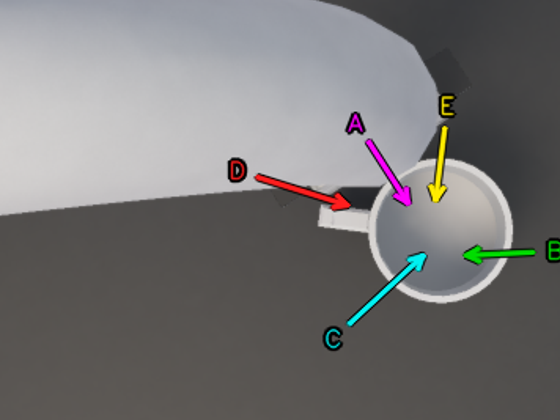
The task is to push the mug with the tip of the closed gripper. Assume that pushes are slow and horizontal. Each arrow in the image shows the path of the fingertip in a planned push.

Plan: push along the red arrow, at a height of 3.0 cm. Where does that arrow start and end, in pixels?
From [257, 177] to [347, 205]

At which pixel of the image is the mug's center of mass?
[427, 229]

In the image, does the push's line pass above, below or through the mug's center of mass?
Through it

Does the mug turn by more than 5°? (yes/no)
no
